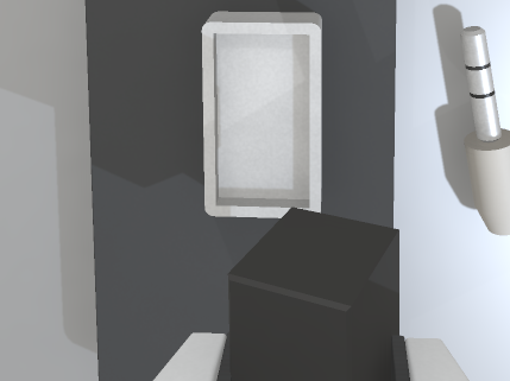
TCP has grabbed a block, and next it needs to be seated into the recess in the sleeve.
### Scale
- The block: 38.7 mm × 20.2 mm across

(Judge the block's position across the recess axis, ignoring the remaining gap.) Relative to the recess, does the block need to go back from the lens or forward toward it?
Forward toward the lens, 23 mm.
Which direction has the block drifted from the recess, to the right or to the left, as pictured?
It has drifted to the right.
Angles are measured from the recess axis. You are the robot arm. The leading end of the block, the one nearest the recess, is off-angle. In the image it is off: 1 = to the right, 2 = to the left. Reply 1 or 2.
1
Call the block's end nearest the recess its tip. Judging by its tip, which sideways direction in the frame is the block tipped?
Right
